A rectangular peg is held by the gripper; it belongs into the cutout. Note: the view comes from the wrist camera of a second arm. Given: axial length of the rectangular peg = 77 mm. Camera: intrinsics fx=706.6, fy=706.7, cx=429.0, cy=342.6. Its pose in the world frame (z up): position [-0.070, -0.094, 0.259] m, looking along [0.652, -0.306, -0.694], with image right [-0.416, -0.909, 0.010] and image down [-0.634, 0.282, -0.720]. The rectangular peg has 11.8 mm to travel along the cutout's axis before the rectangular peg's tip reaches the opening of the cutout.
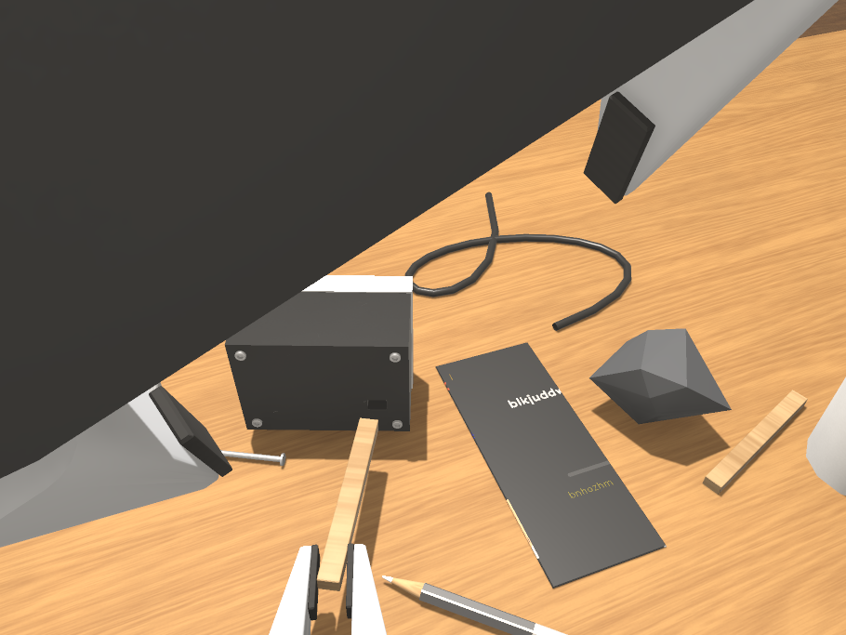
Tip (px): (369, 423)
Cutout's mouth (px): (377, 405)
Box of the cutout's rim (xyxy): [367, 400, 386, 409]
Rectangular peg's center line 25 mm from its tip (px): (357, 468)
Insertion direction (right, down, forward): [0.01, -0.69, 0.72]
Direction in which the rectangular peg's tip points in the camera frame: [0.12, -0.63, 0.77]
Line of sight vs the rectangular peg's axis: 47 deg
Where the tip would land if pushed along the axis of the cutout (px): (371, 402)
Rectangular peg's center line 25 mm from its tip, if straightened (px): (365, 472)
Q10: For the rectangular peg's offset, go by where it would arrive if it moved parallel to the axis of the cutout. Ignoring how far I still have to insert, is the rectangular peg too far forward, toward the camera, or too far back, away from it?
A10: It's too far forward.
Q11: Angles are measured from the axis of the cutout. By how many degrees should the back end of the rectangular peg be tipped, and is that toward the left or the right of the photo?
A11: 7°, toward the right.
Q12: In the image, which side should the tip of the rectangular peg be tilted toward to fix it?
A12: Left
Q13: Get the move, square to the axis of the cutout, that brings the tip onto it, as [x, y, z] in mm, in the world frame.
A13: [-1.0, -2.2, -2.0]
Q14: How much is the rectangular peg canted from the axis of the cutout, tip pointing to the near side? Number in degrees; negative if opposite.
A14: -4
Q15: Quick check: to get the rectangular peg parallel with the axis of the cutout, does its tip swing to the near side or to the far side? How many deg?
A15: Near side, 4 deg
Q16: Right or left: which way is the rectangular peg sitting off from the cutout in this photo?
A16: left
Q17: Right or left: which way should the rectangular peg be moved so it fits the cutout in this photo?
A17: right
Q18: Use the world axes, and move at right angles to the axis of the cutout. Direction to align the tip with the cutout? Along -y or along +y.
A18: -y
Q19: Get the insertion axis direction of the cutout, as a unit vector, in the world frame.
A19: [0.91, -0.42, 0.00]
